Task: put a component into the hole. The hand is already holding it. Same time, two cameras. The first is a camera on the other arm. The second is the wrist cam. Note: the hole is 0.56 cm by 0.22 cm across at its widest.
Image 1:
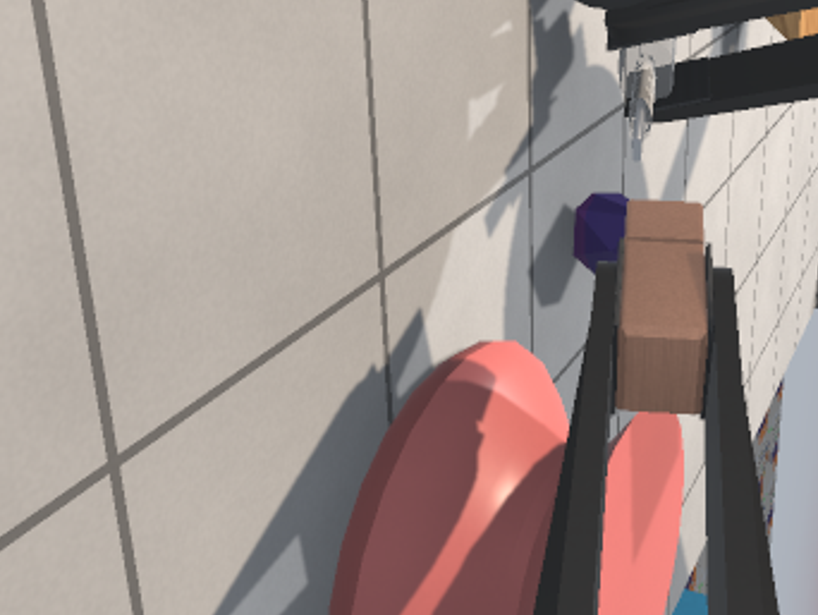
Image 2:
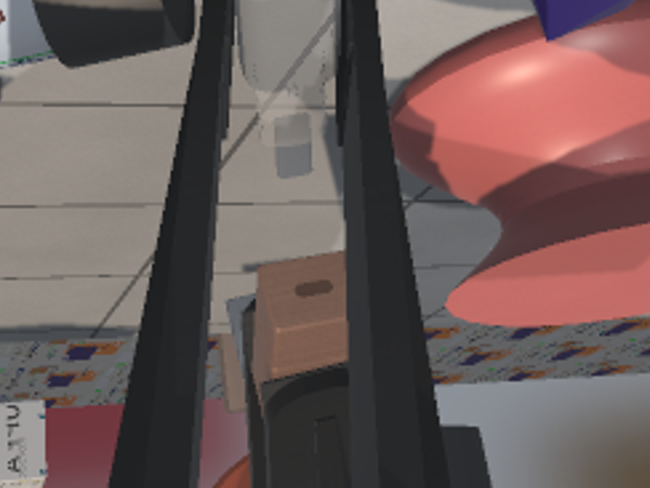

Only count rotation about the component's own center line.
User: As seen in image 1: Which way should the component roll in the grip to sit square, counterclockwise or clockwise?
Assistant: counterclockwise
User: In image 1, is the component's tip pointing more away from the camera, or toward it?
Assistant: toward
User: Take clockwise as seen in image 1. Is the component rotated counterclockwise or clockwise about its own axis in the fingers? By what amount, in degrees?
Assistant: 13.2° clockwise
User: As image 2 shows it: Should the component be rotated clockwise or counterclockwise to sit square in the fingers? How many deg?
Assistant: 13.2° clockwise
